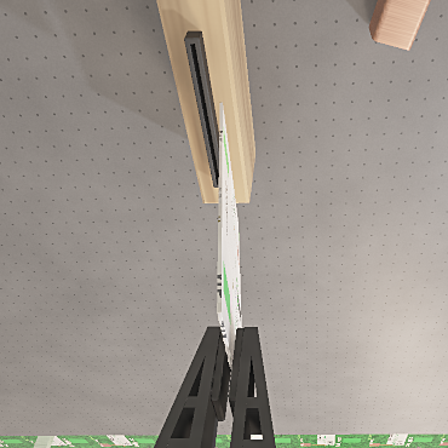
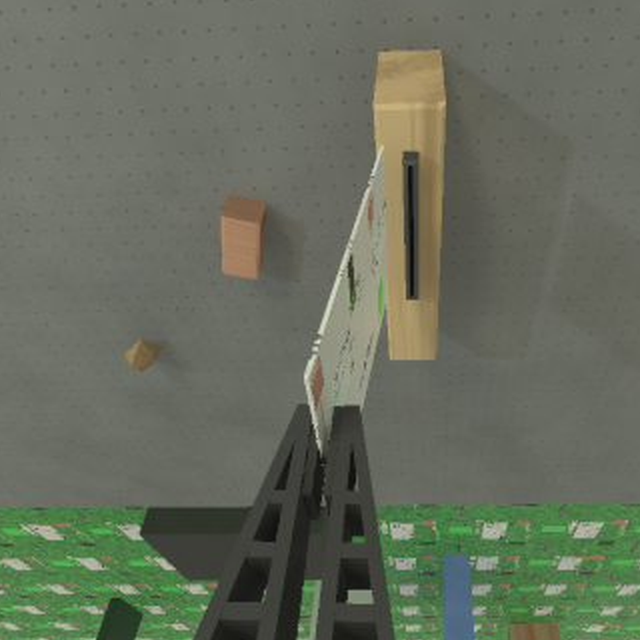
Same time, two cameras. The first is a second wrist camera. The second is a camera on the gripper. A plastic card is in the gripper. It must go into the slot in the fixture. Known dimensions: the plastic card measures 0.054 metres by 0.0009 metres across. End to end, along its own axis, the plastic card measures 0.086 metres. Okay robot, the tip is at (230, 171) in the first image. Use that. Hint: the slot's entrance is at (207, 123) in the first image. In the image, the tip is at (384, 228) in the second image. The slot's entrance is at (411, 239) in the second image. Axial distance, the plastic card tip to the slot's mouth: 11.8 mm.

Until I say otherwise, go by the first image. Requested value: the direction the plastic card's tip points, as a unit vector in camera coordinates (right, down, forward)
[-0.10, -0.78, 0.62]
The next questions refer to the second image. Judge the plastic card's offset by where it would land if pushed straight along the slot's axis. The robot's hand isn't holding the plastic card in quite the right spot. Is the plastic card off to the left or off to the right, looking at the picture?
It's off to the left.
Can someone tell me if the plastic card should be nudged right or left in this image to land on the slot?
It should be nudged right.
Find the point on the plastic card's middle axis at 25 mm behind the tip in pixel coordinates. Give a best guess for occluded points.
(371, 278)
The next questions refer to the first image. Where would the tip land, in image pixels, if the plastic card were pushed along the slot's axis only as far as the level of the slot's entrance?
(233, 153)
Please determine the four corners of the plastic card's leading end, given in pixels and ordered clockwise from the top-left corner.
(220, 105), (223, 105), (238, 221), (236, 221)
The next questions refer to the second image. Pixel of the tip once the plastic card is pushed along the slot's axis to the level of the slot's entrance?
(386, 207)
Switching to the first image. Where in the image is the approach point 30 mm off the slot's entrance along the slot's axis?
(194, 169)
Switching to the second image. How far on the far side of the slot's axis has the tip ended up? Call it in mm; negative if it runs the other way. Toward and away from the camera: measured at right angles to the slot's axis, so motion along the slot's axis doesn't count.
-12.4
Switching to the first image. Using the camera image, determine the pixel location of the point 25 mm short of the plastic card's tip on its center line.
(231, 214)
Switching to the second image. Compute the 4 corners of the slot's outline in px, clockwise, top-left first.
(408, 169), (413, 168), (414, 296), (410, 296)
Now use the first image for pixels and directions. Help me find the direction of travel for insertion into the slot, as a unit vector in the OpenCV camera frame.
[0.02, -0.76, 0.65]
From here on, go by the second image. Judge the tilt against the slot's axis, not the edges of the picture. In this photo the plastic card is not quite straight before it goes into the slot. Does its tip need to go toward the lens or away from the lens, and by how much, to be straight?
Toward the lens, 2°
